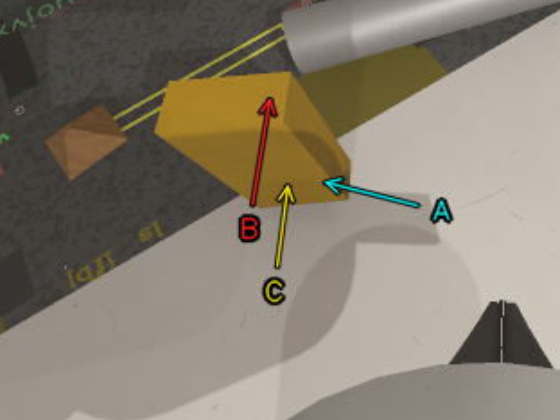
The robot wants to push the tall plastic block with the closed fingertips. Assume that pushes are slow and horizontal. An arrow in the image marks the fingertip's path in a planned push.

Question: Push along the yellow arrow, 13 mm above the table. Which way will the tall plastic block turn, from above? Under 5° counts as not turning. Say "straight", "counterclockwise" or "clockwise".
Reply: clockwise
